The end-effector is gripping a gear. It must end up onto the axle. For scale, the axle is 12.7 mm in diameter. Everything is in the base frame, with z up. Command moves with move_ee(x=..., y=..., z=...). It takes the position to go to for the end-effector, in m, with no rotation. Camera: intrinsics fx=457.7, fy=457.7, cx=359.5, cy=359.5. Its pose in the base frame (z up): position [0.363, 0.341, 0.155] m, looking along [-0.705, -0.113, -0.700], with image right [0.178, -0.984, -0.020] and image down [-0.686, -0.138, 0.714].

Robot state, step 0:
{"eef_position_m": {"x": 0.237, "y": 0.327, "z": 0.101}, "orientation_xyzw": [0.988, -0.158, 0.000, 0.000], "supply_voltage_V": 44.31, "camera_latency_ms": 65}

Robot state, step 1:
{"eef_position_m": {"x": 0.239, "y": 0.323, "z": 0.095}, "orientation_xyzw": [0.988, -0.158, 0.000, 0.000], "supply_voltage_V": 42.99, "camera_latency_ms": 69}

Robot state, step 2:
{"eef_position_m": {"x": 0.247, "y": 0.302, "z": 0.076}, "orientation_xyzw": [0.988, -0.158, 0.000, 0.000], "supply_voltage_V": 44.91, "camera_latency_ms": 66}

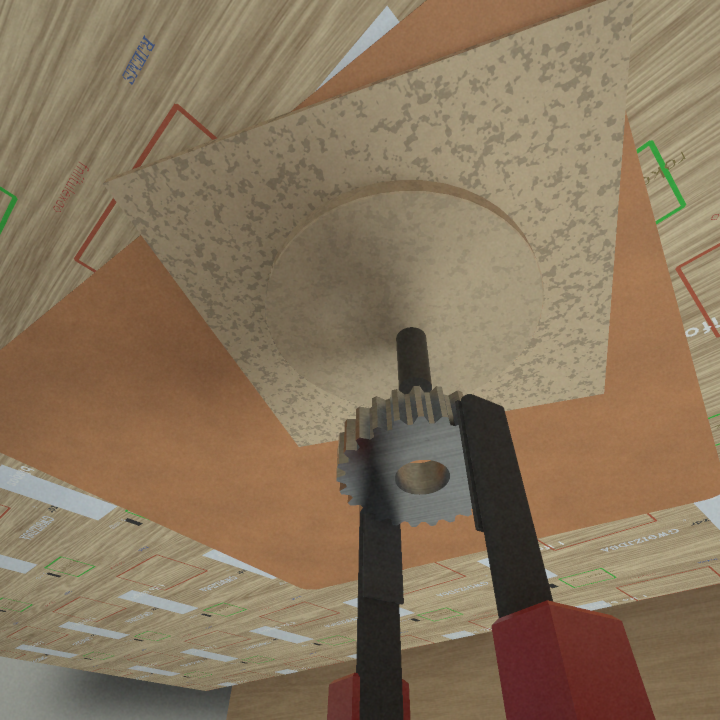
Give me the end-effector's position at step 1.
{"x": 0.239, "y": 0.323, "z": 0.095}

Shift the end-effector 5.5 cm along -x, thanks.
move_ee(x=0.192, y=0.302, z=0.076)
